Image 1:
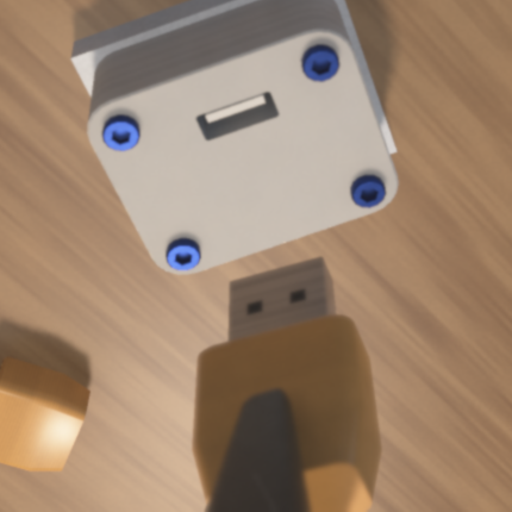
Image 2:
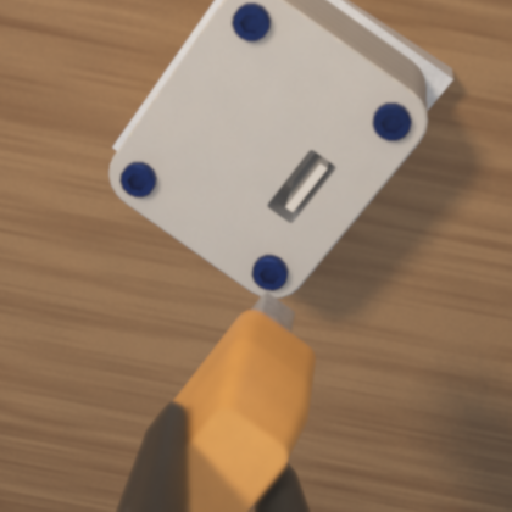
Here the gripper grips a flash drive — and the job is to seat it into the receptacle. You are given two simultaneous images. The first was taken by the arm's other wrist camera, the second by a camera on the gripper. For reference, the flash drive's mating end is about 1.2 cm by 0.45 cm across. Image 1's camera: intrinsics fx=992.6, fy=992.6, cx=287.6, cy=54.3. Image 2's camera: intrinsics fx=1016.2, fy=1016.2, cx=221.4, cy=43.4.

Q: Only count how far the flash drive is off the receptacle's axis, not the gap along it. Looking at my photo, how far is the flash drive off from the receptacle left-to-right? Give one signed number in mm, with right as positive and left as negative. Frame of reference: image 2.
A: -1 mm
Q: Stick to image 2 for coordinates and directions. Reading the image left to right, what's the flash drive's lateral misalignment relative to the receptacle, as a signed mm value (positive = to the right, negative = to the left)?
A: -1 mm
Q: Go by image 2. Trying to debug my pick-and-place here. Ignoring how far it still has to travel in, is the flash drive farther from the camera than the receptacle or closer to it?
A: Farther
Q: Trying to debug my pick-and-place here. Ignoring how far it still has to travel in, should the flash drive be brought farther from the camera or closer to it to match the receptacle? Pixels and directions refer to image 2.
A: Closer
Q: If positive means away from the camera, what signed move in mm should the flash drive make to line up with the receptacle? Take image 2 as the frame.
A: -3 mm
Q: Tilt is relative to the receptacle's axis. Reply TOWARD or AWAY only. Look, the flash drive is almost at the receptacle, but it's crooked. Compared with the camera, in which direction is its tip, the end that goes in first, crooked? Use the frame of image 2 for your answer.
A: AWAY
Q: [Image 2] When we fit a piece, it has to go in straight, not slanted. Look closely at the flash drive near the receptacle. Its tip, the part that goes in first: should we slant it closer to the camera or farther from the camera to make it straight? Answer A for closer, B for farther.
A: A
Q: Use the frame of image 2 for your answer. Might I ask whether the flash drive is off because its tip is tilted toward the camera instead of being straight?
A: No
